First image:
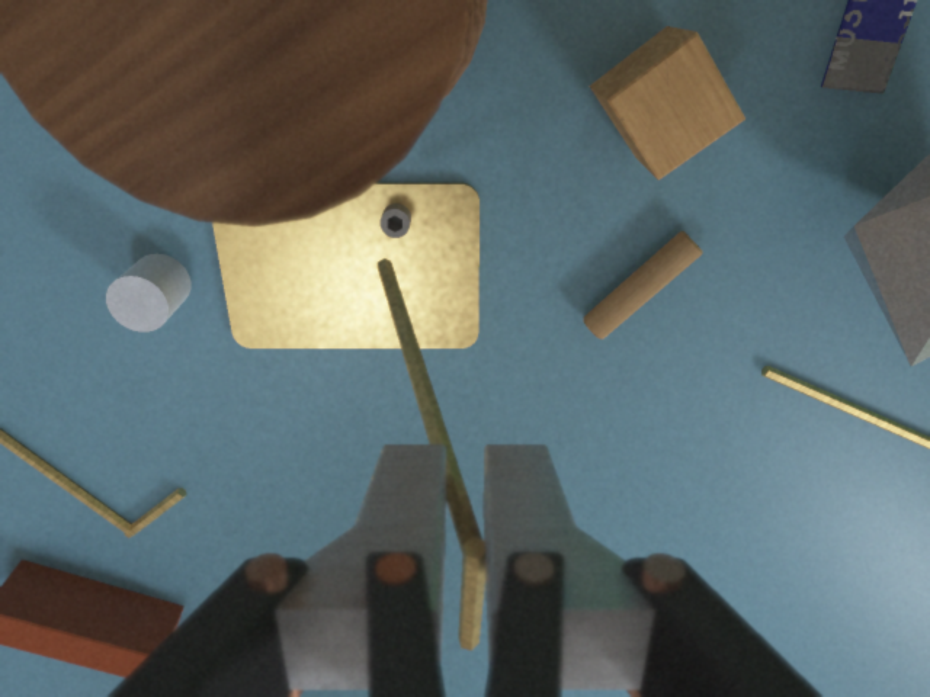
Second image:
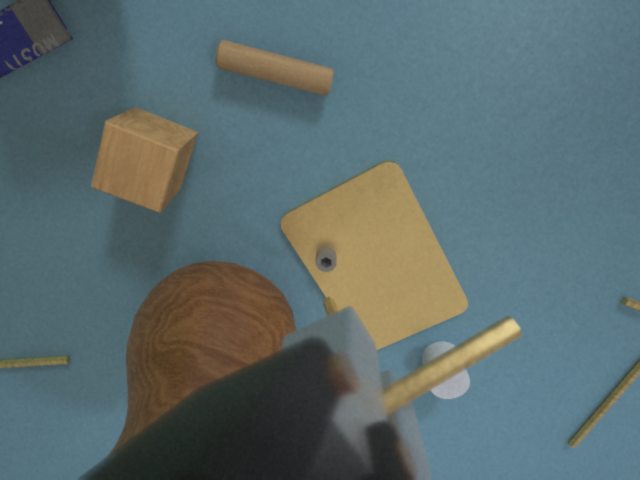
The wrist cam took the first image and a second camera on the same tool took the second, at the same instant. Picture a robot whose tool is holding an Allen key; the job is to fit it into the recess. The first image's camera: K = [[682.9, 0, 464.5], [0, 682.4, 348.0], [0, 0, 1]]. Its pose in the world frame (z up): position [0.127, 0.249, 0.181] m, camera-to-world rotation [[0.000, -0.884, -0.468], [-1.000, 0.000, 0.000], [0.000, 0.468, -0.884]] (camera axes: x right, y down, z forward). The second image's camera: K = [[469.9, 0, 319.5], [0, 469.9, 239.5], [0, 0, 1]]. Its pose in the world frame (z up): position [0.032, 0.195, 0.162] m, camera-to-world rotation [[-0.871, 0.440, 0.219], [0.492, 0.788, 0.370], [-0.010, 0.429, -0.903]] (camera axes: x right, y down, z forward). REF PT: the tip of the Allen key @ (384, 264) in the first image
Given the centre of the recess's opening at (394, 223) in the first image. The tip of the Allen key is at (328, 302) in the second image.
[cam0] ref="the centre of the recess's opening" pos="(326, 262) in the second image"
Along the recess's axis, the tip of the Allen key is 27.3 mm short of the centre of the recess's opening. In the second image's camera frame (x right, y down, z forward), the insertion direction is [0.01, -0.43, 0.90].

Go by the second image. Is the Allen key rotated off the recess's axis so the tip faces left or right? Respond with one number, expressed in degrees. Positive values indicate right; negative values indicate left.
-5

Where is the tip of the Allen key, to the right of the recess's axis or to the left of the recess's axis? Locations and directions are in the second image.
right

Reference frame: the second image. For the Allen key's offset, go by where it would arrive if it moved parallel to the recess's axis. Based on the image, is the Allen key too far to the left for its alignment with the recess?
No

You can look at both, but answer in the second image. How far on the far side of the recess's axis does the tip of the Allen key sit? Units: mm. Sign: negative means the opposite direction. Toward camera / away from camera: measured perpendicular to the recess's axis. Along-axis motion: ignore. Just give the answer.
-0.4

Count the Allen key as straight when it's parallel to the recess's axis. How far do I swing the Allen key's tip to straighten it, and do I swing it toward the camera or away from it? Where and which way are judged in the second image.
20°, toward the camera

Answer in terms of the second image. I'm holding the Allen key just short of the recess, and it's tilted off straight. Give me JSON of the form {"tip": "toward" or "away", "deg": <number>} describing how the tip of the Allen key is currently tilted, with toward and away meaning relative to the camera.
{"tip": "away", "deg": 20}

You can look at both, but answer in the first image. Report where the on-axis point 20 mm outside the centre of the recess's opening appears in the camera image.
(387, 249)

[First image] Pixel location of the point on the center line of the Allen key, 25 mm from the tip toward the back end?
(405, 333)

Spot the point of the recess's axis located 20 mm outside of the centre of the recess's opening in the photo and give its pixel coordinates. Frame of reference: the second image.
(326, 291)

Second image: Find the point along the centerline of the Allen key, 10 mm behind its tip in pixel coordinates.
(331, 309)

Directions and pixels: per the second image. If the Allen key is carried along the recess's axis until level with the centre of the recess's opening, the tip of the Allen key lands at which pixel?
(328, 261)

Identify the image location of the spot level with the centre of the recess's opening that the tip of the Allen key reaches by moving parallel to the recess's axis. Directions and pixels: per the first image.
(395, 226)

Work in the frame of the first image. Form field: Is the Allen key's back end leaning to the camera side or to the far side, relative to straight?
The back end leans 9° to the far side.
